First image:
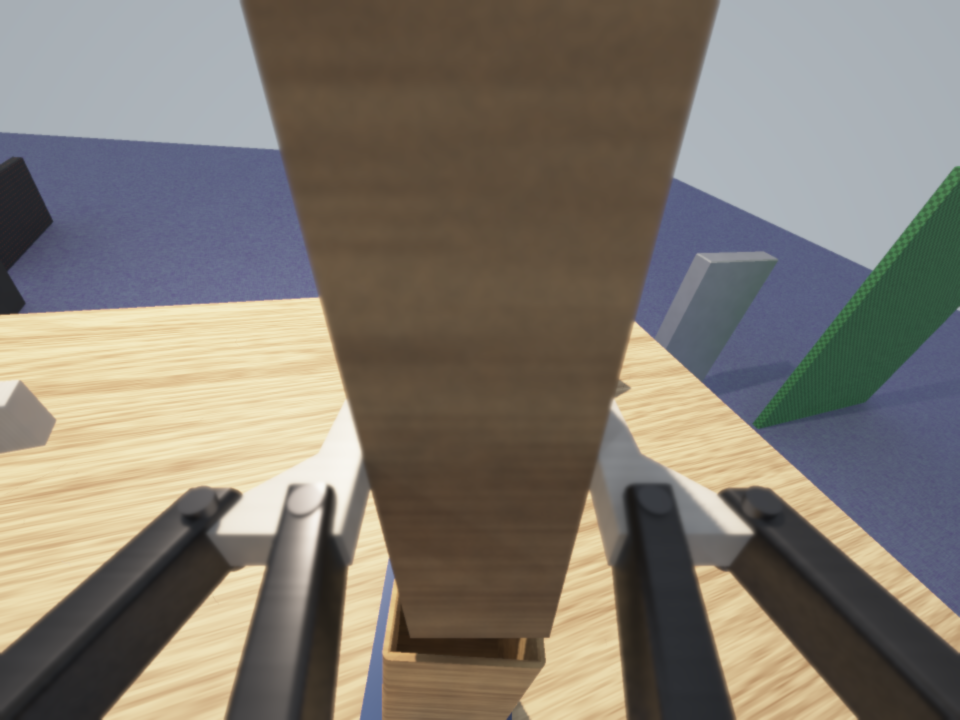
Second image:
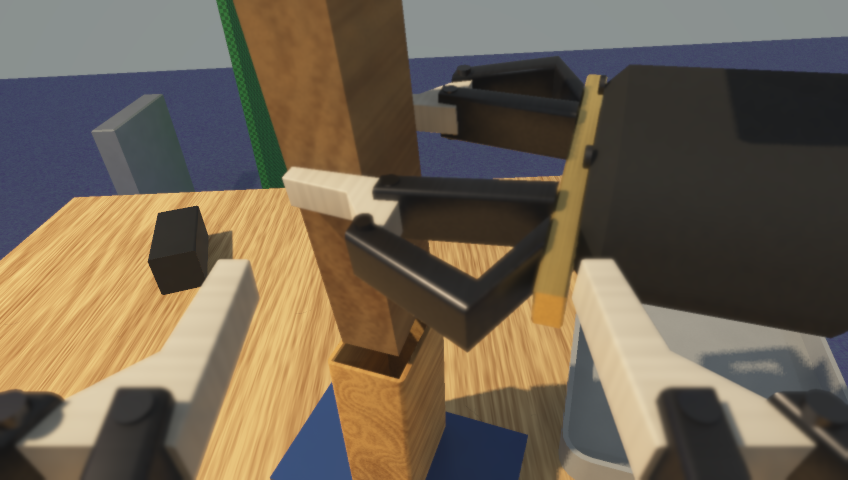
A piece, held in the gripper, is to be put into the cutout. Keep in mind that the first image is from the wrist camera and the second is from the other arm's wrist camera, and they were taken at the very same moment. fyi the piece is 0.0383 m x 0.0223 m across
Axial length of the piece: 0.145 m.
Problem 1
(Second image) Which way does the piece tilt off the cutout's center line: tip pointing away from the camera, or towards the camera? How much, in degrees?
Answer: away, 7 deg
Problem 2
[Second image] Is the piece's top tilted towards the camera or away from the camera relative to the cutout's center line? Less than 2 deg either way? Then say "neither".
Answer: towards
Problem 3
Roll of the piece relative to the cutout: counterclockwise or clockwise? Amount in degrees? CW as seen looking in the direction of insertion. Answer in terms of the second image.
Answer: 0 deg
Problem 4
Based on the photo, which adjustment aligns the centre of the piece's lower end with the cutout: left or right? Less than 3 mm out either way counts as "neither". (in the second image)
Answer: neither
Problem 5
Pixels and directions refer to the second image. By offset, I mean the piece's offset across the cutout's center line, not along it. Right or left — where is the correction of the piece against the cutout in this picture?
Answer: Left
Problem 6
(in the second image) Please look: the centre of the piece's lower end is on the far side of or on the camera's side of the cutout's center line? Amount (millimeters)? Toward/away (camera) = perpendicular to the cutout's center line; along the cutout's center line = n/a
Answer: far side, 3 mm
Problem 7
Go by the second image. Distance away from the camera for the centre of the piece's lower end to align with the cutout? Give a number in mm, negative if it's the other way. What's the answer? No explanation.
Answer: -3
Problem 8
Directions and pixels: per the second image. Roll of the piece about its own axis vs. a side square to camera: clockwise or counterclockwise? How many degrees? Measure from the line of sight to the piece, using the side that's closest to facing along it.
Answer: clockwise, 31 deg
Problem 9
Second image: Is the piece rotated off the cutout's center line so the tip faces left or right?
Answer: right
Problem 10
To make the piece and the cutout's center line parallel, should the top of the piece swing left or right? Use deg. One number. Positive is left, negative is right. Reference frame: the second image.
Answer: -4
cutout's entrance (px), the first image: (467, 605)
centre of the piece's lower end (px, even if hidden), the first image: (480, 596)
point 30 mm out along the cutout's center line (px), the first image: (481, 557)
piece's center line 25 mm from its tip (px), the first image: (480, 554)
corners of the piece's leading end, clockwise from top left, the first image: (423, 563), (536, 563), (544, 634), (415, 634)
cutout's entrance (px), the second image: (388, 329)
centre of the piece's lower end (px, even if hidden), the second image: (390, 311)
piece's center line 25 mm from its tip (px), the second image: (381, 266)
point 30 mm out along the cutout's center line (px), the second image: (382, 268)
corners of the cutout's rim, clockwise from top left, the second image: (380, 290), (438, 302), (399, 378), (333, 360)
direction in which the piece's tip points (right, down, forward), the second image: [0.10, 0.74, 0.66]
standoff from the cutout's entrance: 7 mm
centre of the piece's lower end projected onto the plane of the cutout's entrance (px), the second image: (391, 324)
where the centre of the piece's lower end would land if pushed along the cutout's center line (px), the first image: (476, 606)
